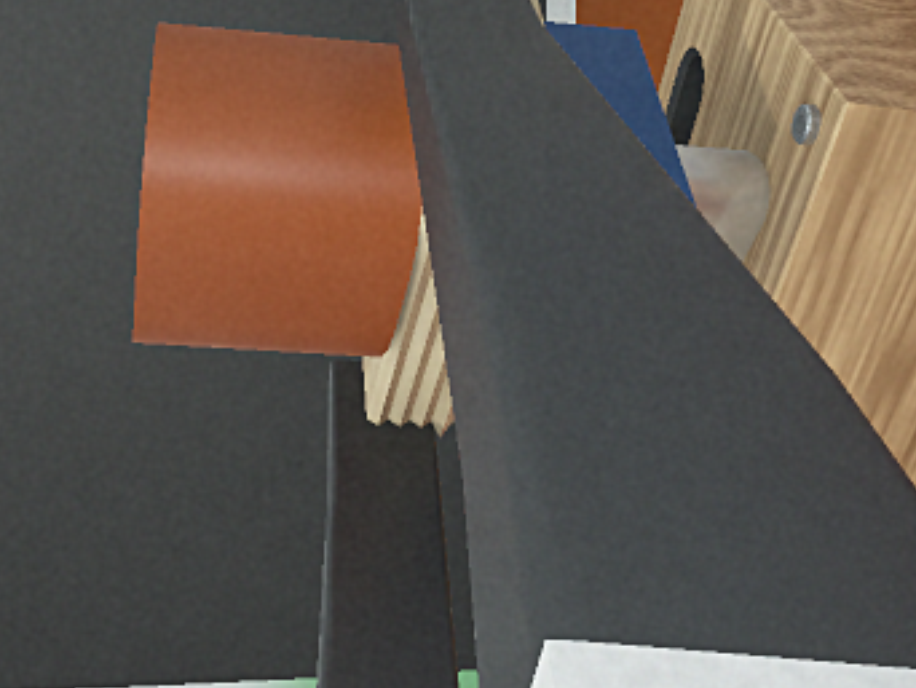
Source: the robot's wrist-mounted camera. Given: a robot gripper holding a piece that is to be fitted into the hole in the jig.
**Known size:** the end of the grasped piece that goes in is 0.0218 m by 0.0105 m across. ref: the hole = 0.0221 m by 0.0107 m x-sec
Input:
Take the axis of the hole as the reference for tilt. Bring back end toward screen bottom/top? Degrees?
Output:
Toward screen top, 1.5°
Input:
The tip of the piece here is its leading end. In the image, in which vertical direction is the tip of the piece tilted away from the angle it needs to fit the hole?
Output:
Up
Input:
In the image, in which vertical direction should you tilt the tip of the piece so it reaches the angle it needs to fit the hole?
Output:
Down
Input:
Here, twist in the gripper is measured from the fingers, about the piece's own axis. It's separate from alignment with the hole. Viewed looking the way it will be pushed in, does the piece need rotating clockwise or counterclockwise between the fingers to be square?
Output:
counterclockwise
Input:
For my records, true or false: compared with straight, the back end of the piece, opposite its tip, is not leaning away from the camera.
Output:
True
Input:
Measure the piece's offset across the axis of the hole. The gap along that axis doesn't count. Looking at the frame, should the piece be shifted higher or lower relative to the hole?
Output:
Higher
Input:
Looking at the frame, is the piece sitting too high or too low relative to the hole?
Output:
Too low
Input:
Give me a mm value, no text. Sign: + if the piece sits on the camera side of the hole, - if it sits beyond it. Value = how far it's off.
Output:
27
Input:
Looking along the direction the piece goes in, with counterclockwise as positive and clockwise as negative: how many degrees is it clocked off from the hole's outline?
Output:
-14.1°
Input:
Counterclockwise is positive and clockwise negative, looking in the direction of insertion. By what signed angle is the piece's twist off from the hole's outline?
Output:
-14.1°
